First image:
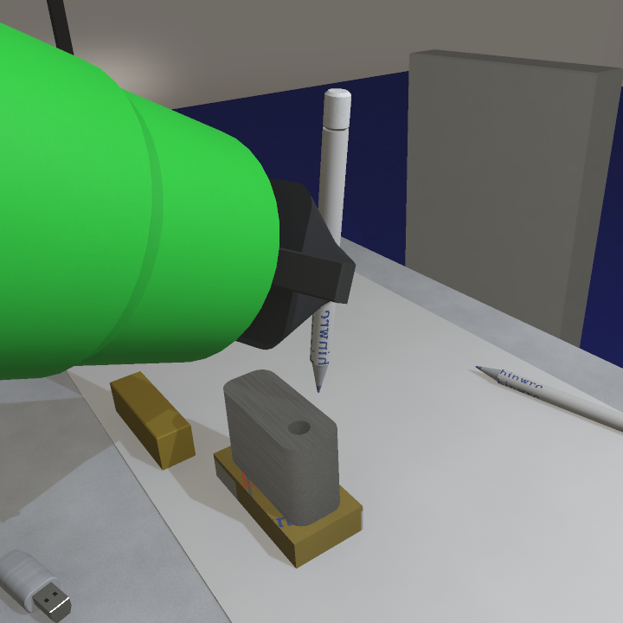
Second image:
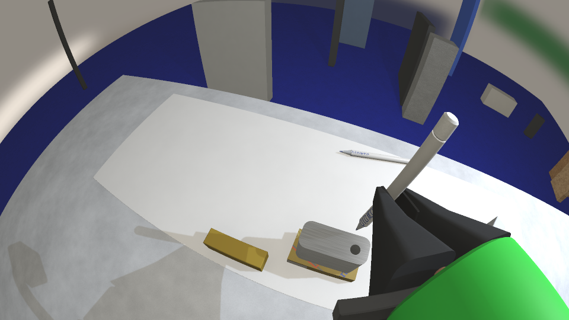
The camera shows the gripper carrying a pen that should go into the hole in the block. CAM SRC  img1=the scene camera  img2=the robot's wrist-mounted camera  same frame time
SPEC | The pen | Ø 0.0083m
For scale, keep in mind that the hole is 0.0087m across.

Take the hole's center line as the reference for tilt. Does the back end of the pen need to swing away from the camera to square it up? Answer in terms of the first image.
Yes

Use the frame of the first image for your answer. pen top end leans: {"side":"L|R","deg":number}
{"side":"R","deg":5.4}

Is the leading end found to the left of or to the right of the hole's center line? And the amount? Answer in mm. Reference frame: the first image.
right, 8.3 mm

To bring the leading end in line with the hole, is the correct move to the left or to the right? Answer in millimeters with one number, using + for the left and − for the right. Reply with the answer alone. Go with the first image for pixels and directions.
8.3

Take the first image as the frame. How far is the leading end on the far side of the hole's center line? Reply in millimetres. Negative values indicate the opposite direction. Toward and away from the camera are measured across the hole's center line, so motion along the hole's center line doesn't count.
11.3
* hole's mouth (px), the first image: (299, 427)
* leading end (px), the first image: (318, 392)
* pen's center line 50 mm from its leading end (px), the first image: (325, 280)
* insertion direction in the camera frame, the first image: [0.05, 0.89, 0.46]
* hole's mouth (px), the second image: (355, 249)
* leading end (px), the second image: (356, 229)
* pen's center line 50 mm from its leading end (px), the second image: (387, 198)
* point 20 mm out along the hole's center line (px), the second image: (363, 241)
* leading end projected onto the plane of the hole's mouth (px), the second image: (353, 233)
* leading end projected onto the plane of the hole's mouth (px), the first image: (319, 408)

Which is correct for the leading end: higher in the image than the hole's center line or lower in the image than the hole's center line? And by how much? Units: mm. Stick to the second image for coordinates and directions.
higher, 14.1 mm

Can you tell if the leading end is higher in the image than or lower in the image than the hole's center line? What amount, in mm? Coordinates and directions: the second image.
higher, 14.1 mm
